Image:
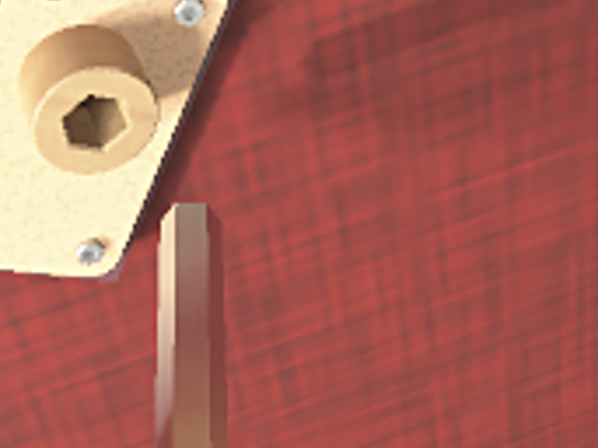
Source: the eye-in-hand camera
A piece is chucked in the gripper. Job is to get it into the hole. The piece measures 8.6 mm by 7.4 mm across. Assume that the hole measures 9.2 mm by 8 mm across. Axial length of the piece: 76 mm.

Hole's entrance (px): (97,123)
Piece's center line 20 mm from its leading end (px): (191,331)
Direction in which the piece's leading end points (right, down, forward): [0.02, -0.60, 0.80]
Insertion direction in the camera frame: [-0.27, -0.51, 0.82]
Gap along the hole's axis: 2.7 mm
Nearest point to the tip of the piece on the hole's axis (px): (101,135)
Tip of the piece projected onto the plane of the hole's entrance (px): (185,207)

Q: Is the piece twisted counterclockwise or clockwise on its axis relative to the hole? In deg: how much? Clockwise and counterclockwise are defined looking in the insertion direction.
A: Counterclockwise, 22°

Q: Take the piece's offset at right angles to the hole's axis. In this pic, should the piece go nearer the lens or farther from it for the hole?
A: Nearer
